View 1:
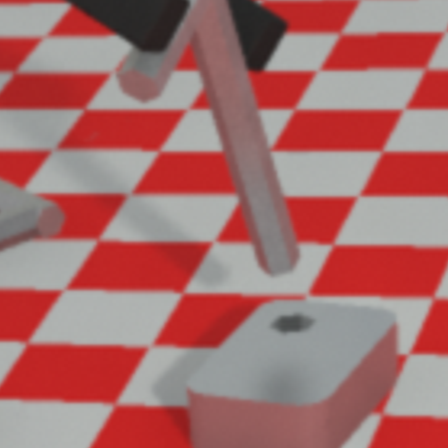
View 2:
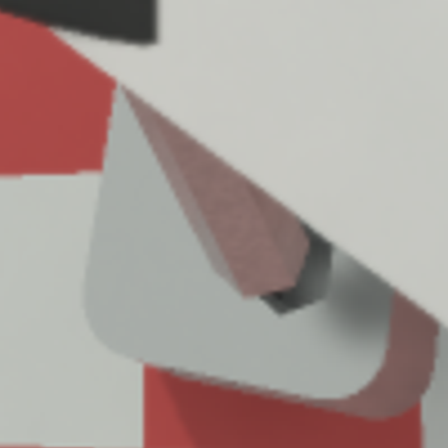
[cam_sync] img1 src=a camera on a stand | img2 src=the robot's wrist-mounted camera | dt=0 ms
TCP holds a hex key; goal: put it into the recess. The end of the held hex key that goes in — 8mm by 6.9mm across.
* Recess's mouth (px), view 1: [292, 323]
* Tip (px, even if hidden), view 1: [280, 263]
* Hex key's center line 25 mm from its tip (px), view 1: [252, 170]
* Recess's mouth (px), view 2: [287, 264]
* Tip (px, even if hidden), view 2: [262, 260]
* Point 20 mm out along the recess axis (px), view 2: [195, 218]
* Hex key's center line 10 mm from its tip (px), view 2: [226, 184]
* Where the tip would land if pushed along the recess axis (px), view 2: [312, 285]
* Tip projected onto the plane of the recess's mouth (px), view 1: [283, 319]

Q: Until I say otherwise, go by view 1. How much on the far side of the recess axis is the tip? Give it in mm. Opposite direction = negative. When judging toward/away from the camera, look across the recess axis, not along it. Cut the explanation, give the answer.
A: 2.2

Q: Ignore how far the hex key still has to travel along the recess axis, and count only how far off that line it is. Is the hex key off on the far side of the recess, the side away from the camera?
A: Yes

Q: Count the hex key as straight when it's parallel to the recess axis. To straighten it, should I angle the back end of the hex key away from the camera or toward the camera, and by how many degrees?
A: Away from the camera, 23.0 degrees

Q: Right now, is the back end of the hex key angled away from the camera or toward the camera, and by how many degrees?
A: Toward the camera, 23.0 degrees

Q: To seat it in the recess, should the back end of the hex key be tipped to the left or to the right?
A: right

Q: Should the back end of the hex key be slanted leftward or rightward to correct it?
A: It should be slanted rightward.

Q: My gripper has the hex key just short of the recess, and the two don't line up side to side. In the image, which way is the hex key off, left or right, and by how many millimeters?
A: Left, 1.7 mm

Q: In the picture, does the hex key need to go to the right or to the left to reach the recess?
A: It needs to go to the right.
